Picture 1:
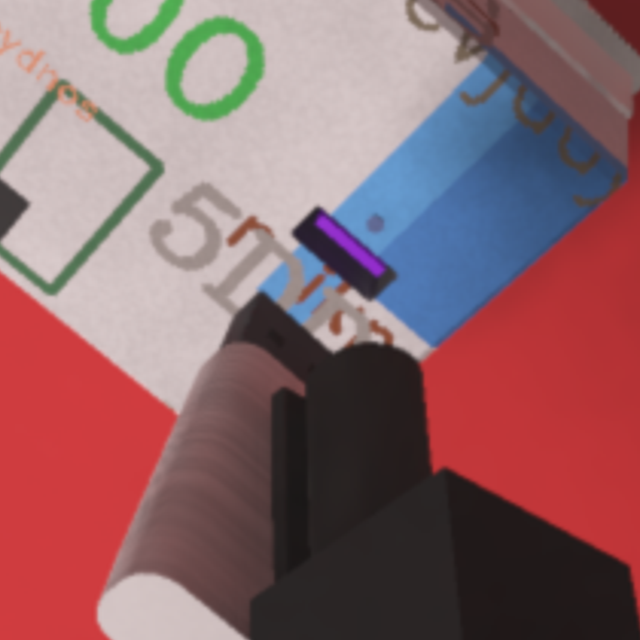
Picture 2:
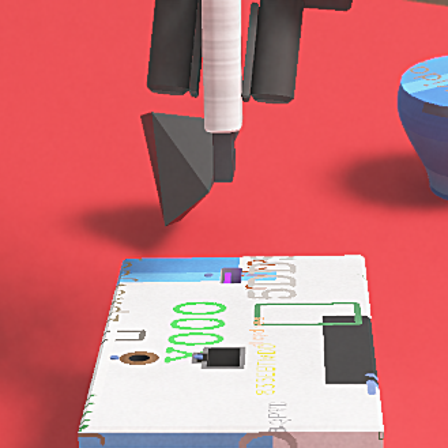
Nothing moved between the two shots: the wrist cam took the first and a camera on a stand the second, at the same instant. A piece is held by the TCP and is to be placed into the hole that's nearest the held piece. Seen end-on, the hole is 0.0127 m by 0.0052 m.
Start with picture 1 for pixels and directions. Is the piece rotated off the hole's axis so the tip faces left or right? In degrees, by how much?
0 deg

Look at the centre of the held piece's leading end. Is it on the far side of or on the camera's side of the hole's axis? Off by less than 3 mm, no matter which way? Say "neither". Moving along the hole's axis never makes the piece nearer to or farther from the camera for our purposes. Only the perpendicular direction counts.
neither

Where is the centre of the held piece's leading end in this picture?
(291, 340)

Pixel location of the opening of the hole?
(344, 254)

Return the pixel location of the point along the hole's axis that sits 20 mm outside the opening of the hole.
(315, 339)

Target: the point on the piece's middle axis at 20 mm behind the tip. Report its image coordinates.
(253, 449)

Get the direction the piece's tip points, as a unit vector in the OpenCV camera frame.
[0.23, -0.55, 0.80]

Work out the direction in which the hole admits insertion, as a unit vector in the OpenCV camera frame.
[0.24, -0.55, 0.80]

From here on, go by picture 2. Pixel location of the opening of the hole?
(231, 275)

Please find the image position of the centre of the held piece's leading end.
(224, 176)

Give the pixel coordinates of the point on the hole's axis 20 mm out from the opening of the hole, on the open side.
(229, 195)

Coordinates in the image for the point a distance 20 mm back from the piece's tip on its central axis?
(222, 92)

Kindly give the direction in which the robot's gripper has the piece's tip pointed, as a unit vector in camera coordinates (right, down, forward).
[0.05, 0.94, 0.35]

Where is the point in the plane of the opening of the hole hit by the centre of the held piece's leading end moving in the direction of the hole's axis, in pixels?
(226, 279)

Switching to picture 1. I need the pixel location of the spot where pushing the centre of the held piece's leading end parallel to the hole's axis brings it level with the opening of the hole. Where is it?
(330, 231)
